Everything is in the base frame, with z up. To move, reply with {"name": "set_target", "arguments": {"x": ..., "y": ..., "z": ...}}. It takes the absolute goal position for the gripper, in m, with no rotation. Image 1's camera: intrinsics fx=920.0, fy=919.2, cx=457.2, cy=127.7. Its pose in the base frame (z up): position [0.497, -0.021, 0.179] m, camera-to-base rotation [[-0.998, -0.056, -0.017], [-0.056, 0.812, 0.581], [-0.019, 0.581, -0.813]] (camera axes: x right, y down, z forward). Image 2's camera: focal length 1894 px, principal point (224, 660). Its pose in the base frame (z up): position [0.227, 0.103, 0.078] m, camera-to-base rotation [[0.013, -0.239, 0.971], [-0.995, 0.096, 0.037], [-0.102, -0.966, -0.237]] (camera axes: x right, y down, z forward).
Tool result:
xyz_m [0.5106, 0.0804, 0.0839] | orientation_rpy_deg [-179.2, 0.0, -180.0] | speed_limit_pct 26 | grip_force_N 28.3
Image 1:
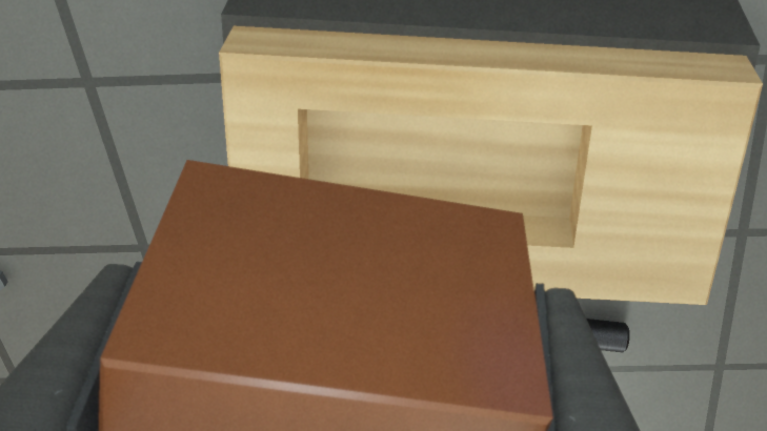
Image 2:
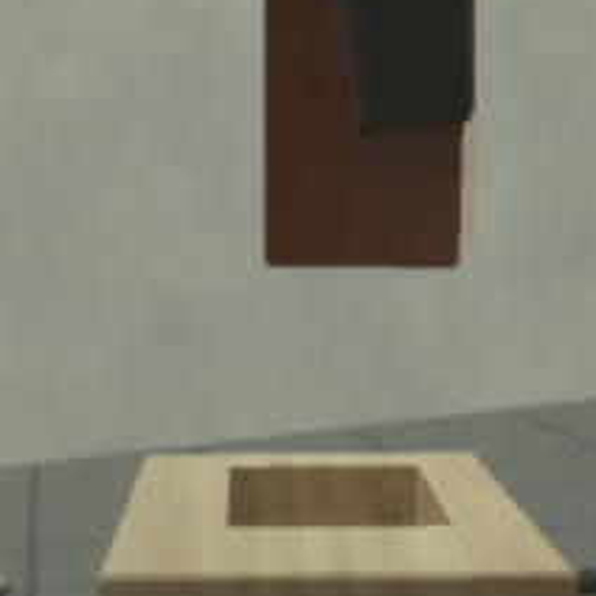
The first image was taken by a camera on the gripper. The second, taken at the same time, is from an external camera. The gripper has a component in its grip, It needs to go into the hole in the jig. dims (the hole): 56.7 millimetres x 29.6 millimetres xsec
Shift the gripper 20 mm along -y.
{"name": "set_target", "arguments": {"x": 0.5106, "y": 0.0604, "z": 0.0839}}
